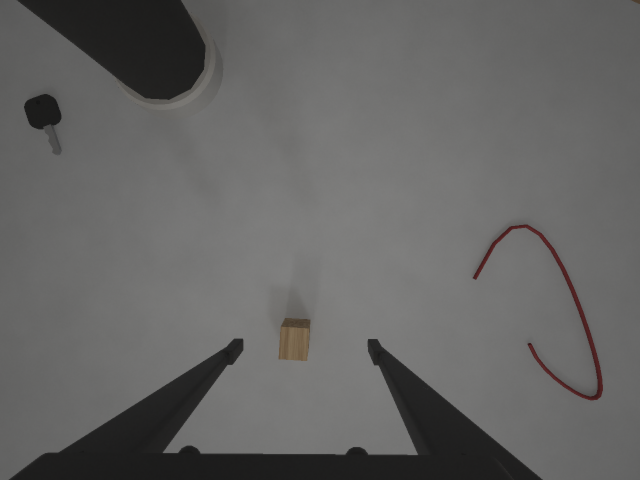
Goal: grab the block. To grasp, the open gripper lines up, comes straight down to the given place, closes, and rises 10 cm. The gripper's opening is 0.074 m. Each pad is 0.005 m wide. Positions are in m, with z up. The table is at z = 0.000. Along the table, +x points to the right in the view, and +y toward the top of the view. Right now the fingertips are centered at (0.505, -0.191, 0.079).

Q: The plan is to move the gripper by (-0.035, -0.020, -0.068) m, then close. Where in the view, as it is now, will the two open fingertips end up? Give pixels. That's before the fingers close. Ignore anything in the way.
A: (225, 337) and (312, 337)

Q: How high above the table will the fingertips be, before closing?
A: 0.011 m

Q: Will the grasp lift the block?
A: Yes
